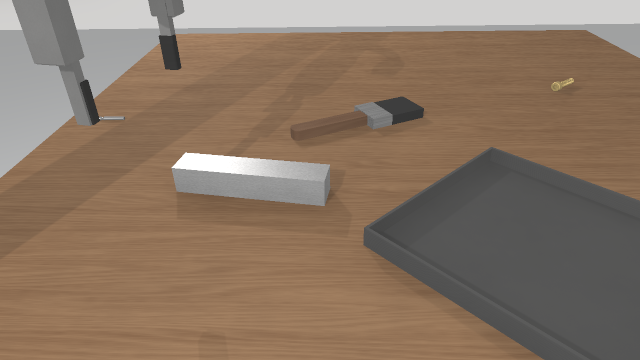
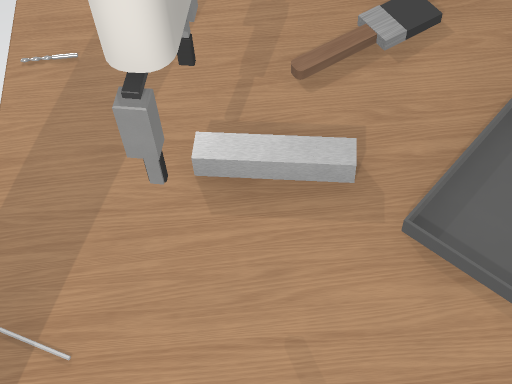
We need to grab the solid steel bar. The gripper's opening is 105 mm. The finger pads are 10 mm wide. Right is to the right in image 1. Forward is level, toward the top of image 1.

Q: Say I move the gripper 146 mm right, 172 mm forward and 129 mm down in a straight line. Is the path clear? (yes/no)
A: no
